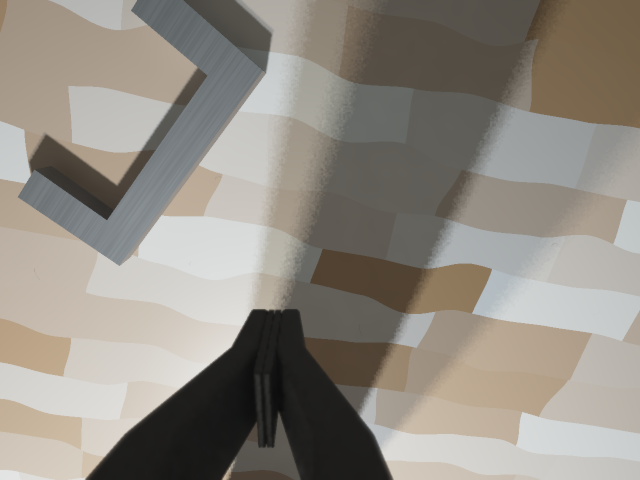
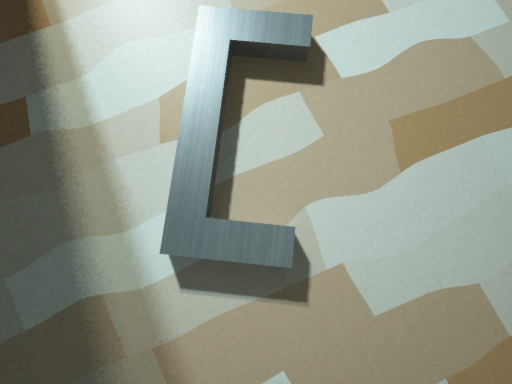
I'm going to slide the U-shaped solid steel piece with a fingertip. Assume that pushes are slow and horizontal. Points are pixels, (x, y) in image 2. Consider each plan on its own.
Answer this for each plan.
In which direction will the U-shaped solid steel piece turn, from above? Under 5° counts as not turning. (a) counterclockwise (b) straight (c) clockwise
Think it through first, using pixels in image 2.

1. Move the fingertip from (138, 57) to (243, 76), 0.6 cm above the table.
Center of mass: (224, 129)
Looking along the push, its line passes 3.6 cm left of the center of mass.
Pushing on the left turns it clockwise.
Answer: c

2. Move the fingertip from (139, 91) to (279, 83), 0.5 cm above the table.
Center of mass: (224, 129)
Looking along the push, its line passes 2.8 cm left of the center of mass.
Pushing on the left turns it clockwise.
Answer: c

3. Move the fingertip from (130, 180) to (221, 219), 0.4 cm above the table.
Center of mass: (224, 129)
Looking along the push, its line passes 4.9 cm right of the center of mass.
Pushing on the right turns it counterclockwise.
Answer: a
